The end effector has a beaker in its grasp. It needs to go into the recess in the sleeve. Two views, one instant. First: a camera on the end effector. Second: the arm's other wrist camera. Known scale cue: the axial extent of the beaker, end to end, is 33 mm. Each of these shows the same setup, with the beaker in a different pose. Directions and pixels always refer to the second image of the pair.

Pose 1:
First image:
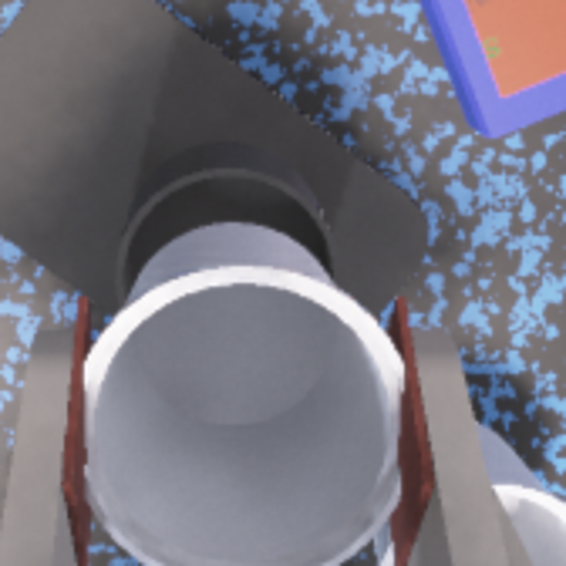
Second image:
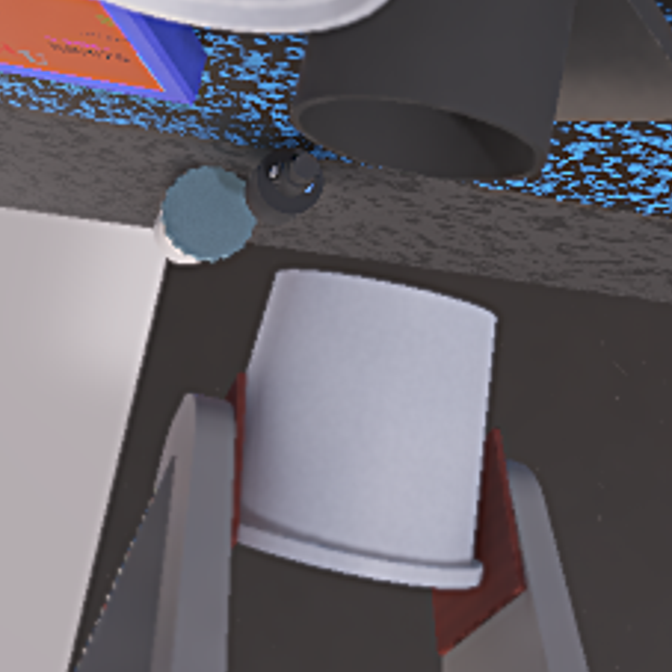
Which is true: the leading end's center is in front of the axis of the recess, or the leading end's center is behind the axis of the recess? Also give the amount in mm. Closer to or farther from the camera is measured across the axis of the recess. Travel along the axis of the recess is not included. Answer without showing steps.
0 mm
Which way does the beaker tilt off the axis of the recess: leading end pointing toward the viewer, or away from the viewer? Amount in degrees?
0°
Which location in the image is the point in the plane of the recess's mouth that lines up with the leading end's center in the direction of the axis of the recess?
[416, 143]
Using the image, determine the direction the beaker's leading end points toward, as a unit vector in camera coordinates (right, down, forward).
[0.21, -0.97, 0.16]

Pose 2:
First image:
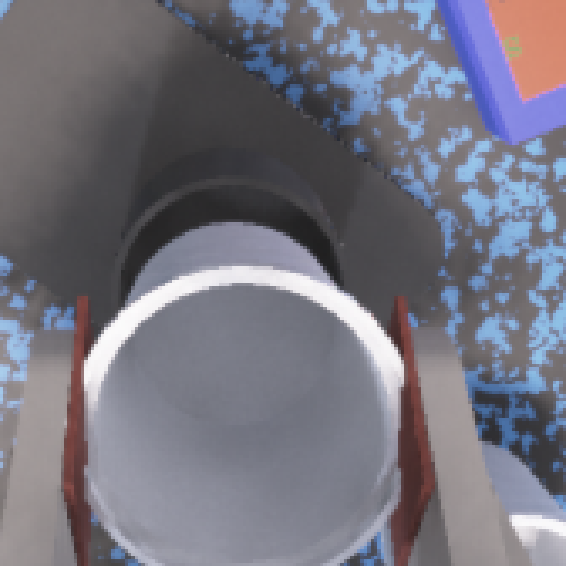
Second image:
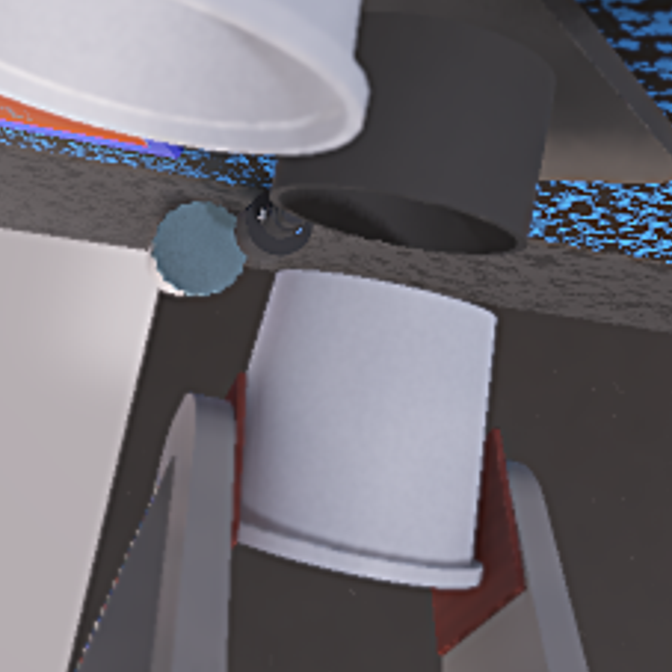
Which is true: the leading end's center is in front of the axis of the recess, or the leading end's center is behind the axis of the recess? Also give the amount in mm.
In front, 1 mm
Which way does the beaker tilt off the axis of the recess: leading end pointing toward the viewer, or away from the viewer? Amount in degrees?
0°
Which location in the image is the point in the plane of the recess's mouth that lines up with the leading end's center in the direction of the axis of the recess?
[400, 222]
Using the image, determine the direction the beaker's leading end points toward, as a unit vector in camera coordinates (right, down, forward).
[0.21, -0.96, 0.16]

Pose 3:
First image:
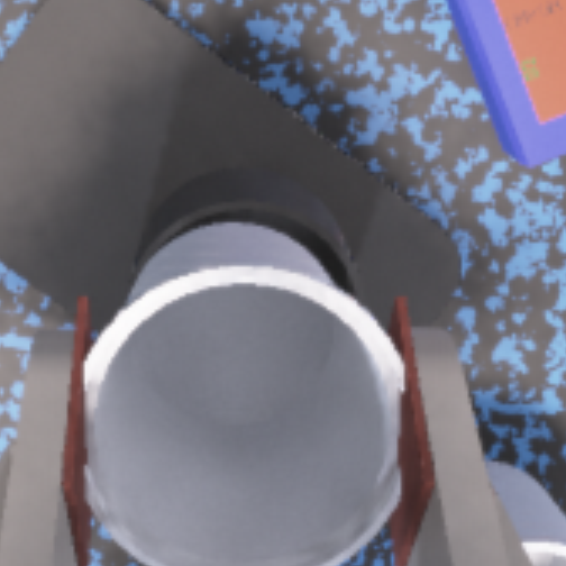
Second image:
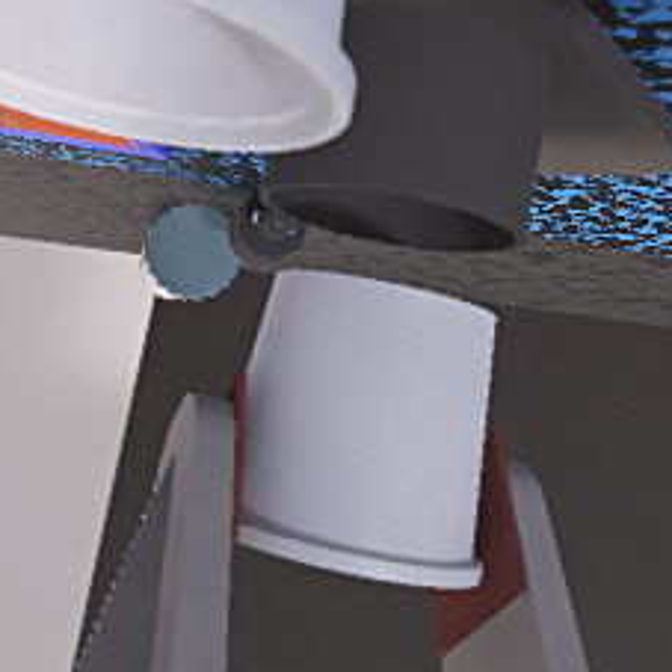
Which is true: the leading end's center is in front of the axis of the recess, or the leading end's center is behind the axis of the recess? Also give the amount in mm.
Behind, 3 mm
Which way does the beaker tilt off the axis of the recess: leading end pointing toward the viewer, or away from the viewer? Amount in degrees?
0°
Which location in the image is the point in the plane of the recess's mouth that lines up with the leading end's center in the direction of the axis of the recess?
[397, 227]
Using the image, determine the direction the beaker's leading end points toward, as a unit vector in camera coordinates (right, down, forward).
[0.21, -0.97, 0.16]

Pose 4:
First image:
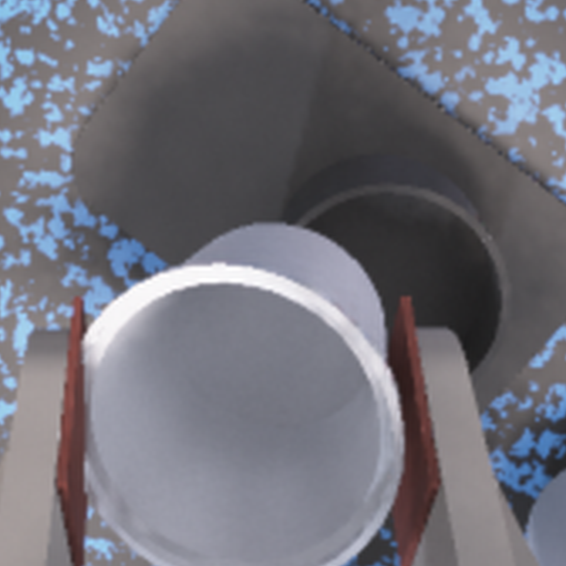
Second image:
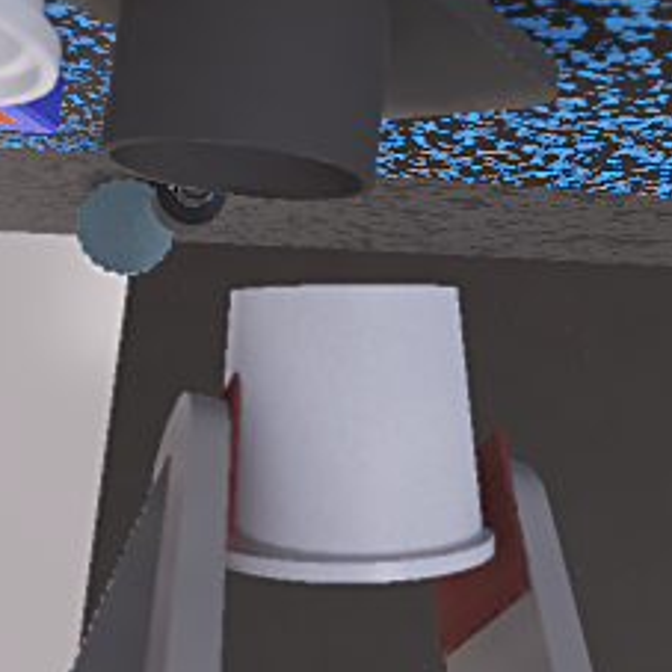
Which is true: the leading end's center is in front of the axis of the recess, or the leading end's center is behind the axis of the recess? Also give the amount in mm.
Behind, 4 mm
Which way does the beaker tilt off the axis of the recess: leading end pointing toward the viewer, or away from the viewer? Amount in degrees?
Toward, 2°
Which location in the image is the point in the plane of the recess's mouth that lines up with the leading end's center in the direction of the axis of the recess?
[353, 192]
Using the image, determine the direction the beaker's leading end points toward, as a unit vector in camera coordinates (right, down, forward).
[-0.01, -1.00, 0.09]
